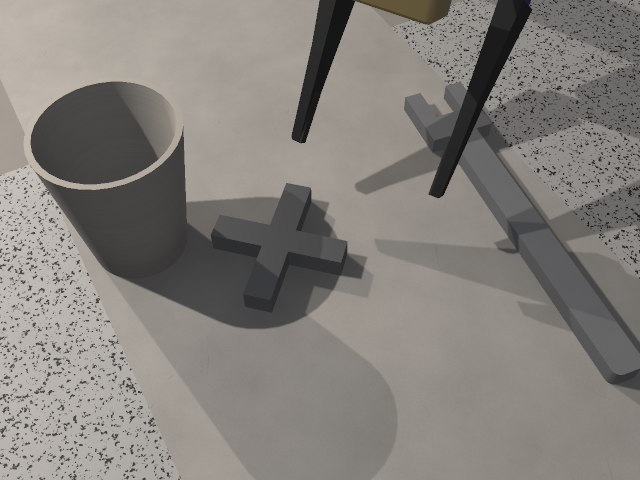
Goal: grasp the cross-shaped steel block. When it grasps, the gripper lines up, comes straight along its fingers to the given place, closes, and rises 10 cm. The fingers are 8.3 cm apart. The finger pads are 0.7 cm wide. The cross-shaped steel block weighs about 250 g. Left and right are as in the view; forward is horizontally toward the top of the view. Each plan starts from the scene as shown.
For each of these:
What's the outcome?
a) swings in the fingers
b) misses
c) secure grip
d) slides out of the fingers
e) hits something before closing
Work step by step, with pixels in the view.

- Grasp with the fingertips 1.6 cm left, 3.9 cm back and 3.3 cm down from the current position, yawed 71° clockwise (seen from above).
Open fingertips: [324, 313] and [349, 200]
Their height above the table: 1.0 cm
Way in: clear.
The fingers overlap it by 0.6 cm from their tips.
Width at the pads: 1.6 cm
Once gripped, the pads press on it head-on.
Weight: about 250 g
Center of mass: [279, 244]
The pads can hold that.
Answer: c

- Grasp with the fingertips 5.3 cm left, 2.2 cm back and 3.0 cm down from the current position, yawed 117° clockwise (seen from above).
Open fingertips: [215, 260] and [332, 198]
Their height above the table: 1.3 cm
Way in: clear.
The fingers overlap it by 0.3 cm from their tips.
They meet a corner or a slope.
That's too steep for friction to hold.
Answer: d

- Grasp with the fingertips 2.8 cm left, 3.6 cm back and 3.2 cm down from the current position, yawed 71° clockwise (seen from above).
Open fingertips: [302, 308] and [329, 196]
Their height above the table: 1.1 cm
Way in: clear.
The fingers overlap it by 0.6 cm from their tips.
Width at the pads: 1.6 cm
Once gripped, the pads press on it about 5° from head-on.
Weight: about 250 g
Center of mass: [279, 244]
The pads can hold that.
Answer: c

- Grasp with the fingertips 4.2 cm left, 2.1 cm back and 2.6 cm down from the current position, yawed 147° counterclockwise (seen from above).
Open fingertips: [264, 178] and [327, 275]
Their height above the table: 1.7 cm
Way in: a finger hits the cup at [175, 133].
Answer: e

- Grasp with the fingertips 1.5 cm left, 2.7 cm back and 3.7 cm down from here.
Open fingertips: [279, 216] and [400, 269]
Their height above the table: 0.6 cm
Way in: a finger hits the cross-shaped steel block at [287, 197].
Answer: e
